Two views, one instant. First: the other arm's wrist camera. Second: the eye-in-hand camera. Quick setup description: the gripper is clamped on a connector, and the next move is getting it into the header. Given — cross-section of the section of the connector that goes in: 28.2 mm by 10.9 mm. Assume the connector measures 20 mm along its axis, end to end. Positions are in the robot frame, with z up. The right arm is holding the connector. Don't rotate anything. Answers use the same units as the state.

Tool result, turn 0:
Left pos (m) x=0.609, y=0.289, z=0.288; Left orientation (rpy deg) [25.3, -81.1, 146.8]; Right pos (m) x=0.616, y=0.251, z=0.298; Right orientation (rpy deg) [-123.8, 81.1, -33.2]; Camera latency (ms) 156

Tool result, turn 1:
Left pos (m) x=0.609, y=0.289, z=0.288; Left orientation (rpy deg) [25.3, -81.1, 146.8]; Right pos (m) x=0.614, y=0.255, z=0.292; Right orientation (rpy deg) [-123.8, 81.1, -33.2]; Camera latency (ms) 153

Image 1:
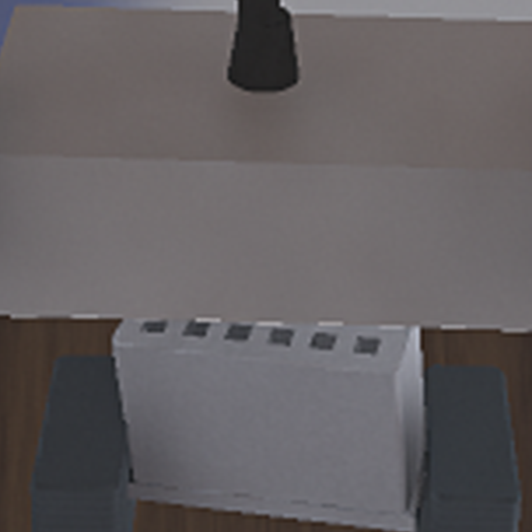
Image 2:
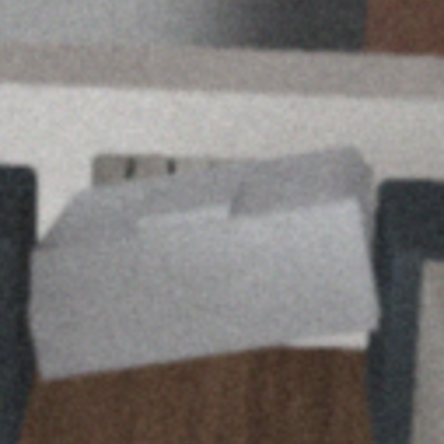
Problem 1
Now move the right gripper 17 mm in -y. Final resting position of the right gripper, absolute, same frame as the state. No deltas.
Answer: x=0.614, y=0.238, z=0.292
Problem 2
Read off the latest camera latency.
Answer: 153 ms
